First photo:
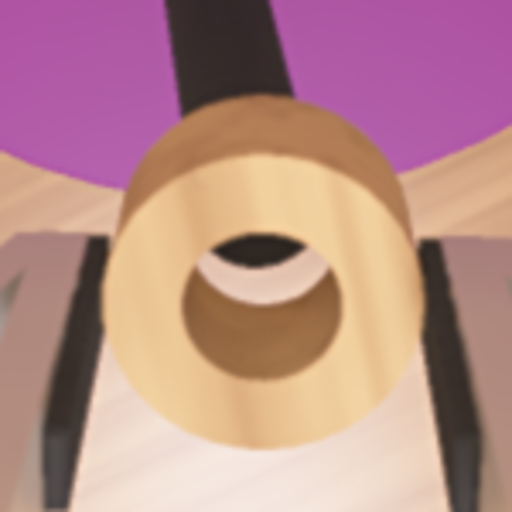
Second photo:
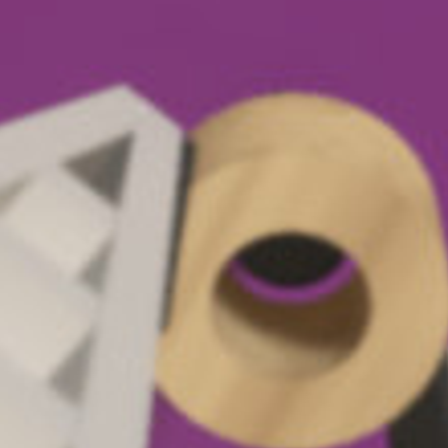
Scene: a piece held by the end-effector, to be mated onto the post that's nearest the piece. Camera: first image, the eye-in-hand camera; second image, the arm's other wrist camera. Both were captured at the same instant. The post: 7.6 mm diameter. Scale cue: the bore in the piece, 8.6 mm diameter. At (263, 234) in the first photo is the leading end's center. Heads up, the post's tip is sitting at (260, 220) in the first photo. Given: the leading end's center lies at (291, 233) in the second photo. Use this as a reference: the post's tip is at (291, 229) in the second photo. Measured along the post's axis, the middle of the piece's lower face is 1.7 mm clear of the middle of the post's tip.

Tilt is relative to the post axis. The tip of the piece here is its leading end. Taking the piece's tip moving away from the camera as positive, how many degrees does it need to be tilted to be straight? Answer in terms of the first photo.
-10°
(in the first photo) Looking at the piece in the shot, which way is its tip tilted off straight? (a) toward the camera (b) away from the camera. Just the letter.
b
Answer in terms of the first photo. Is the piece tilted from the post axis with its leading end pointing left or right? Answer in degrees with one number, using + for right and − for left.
4
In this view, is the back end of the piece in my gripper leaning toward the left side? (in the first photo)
Yes
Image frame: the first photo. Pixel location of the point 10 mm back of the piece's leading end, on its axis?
(262, 299)
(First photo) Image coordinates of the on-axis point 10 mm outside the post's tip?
(278, 308)
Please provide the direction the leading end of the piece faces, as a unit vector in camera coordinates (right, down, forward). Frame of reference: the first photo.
[0.08, -0.39, 0.92]
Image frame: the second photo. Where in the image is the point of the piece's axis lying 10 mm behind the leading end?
(290, 298)
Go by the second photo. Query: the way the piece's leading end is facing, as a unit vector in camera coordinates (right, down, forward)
[0.08, -0.39, 0.92]
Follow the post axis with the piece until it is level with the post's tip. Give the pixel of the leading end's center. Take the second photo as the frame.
(291, 229)
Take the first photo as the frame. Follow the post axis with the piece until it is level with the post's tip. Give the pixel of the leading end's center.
(260, 220)
